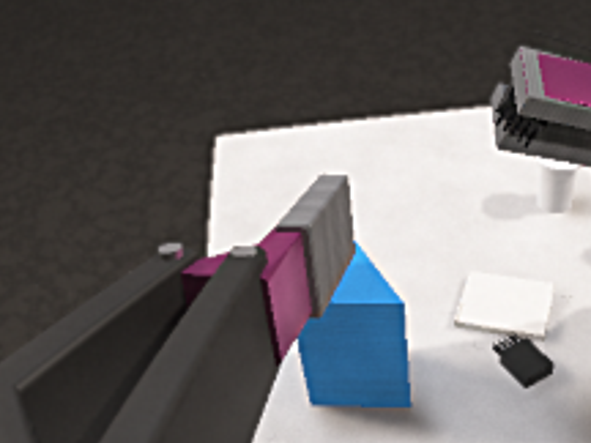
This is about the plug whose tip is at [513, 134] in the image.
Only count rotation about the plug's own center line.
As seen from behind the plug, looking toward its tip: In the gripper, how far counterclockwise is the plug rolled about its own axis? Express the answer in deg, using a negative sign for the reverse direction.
11
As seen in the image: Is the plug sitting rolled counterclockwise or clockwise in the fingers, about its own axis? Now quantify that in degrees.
Clockwise, 11 degrees
